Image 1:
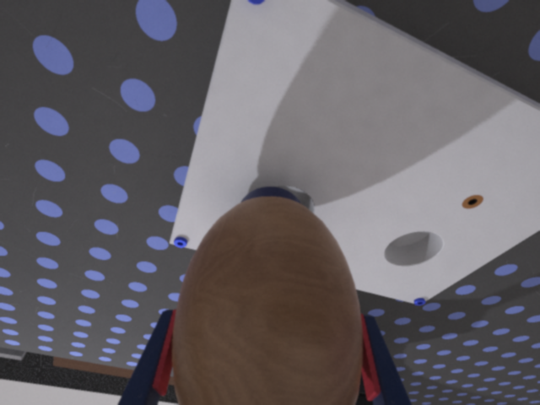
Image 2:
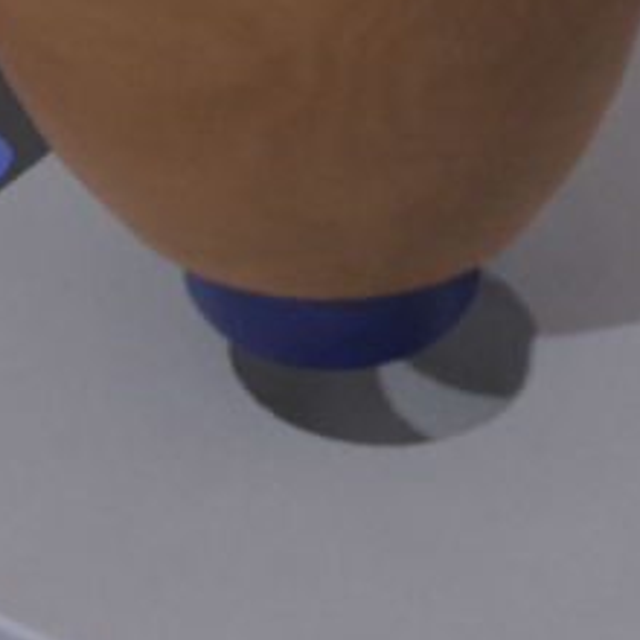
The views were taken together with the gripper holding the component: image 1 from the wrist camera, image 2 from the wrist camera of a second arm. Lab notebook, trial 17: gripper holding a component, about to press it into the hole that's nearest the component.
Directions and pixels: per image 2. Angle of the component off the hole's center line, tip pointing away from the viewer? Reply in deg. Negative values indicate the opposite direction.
0
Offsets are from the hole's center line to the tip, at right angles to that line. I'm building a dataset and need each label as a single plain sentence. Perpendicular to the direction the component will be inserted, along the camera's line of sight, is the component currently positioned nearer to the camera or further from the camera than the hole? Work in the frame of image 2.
It is positioned further from the camera.
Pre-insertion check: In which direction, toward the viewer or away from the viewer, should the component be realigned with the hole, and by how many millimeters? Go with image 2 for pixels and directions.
Toward the viewer, 5.0 mm
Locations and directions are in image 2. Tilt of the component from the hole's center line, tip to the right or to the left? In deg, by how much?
0°
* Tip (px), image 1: (270, 209)
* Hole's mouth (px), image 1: (282, 210)
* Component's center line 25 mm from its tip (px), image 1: (269, 254)
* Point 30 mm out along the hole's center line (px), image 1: (283, 264)
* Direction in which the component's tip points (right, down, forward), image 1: [0.02, -0.68, 0.73]
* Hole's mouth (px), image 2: (386, 339)
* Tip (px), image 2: (334, 279)
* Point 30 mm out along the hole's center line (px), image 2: (377, 61)
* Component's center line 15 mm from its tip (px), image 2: (326, 146)
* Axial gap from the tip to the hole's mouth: 3.3 mm
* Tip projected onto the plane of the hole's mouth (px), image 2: (336, 306)
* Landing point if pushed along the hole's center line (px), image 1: (270, 204)
